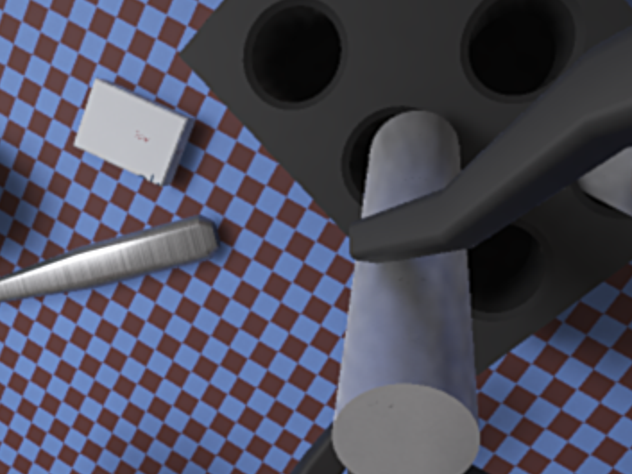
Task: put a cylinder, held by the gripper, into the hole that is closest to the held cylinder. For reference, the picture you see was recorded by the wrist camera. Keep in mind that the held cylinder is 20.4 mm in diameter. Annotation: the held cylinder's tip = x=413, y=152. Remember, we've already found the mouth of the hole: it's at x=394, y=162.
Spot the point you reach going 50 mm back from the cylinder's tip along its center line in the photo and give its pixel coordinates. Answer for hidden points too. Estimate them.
x=410, y=251

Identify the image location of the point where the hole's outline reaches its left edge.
x=348, y=161

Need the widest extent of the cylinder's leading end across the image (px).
90 px

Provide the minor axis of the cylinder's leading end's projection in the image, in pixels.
79 px

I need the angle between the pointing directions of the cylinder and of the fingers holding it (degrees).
61°

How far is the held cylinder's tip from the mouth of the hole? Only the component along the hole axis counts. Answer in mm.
Unclear when looking along the axis: probably 0 to 12 mm. A side view would help.

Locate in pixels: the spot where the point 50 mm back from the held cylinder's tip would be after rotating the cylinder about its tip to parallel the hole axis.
x=400, y=160

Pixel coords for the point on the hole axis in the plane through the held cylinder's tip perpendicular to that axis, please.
x=393, y=162

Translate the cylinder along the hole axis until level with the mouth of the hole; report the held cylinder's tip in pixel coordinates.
x=414, y=152

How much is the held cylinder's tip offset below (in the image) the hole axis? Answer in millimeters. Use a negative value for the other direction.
-2.3

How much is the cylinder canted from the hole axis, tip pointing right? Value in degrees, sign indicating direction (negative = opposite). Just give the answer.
-4

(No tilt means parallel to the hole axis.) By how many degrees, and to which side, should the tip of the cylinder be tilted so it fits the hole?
4° to the right

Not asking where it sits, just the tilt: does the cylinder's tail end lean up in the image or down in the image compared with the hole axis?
down

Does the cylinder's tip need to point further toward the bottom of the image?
Yes
